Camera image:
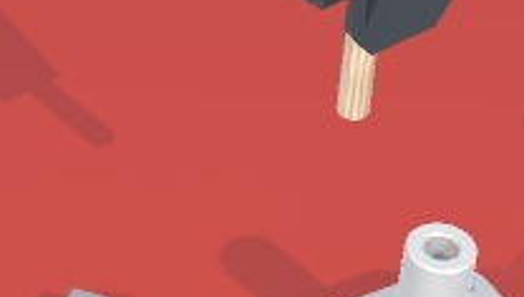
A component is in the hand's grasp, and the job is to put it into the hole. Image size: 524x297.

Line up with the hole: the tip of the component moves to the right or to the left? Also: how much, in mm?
Right, 18 mm
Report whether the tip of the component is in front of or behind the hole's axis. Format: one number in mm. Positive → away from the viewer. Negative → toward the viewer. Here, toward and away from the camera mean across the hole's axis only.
13
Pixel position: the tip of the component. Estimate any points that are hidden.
(352, 109)
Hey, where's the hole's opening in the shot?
(441, 246)
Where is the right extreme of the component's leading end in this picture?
(368, 111)
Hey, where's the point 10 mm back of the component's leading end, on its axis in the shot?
(358, 66)
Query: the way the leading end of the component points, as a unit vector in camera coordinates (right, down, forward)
[-0.02, 0.72, 0.69]
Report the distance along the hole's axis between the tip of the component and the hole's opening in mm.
16 mm
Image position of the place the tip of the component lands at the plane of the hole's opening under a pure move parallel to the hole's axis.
(342, 176)
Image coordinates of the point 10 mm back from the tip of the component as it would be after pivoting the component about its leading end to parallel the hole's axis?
(359, 64)
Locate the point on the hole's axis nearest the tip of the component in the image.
(453, 179)
